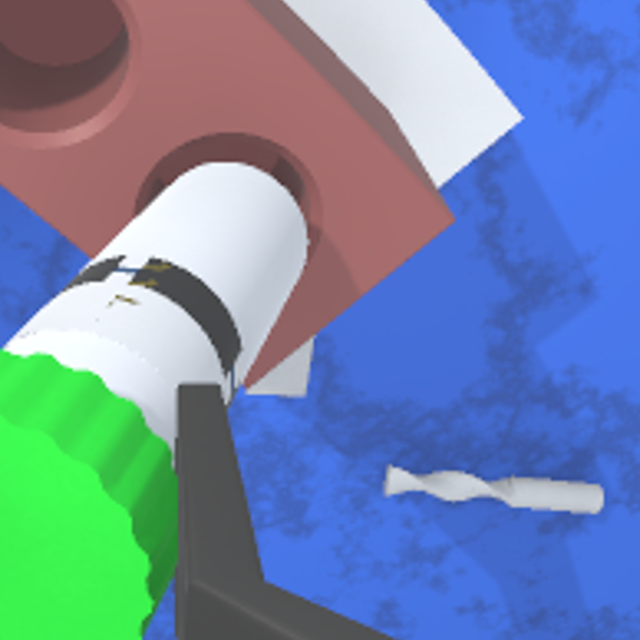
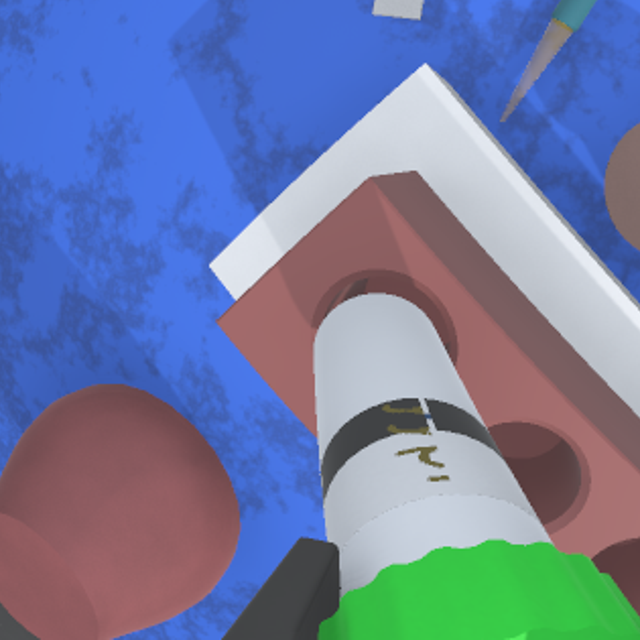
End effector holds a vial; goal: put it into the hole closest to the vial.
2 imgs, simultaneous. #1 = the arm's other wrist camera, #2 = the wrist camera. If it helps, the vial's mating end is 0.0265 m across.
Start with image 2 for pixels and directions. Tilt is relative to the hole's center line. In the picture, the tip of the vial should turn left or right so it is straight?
right
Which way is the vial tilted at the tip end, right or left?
Left
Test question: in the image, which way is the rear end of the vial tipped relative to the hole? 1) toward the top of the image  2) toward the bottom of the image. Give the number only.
2
